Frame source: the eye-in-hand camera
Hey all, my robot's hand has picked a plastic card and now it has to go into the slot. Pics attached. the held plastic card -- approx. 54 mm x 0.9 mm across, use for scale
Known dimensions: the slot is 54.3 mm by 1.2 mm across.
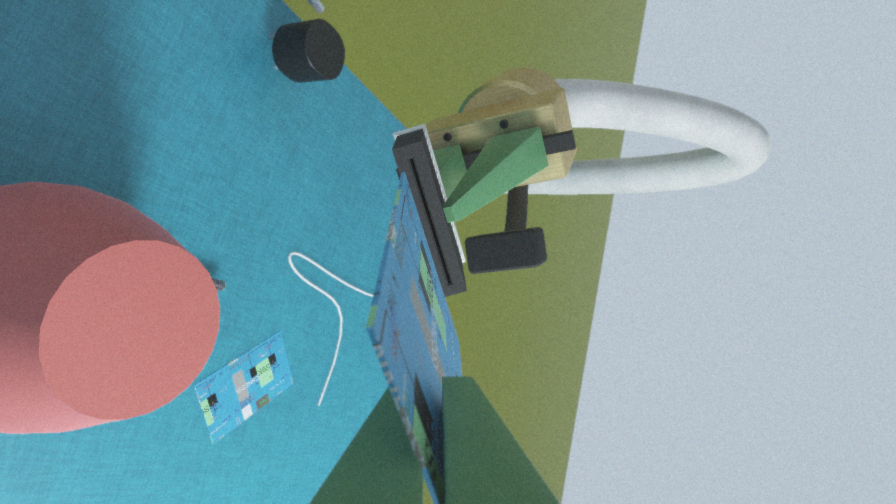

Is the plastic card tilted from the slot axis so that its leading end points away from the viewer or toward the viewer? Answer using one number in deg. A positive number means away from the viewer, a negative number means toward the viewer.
0
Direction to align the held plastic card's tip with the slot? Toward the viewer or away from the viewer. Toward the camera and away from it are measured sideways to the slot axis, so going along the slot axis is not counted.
away
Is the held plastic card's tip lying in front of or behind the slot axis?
in front
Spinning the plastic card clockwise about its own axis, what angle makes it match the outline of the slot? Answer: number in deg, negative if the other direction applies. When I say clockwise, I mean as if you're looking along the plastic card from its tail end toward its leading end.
0
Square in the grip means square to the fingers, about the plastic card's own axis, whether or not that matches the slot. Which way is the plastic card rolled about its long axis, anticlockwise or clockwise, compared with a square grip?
anticlockwise
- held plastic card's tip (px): [431, 261]
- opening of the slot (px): [431, 223]
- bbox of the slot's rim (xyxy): [410, 160, 450, 281]
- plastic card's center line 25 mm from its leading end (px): [432, 300]
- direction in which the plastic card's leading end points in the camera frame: [-0.04, -0.34, 0.94]
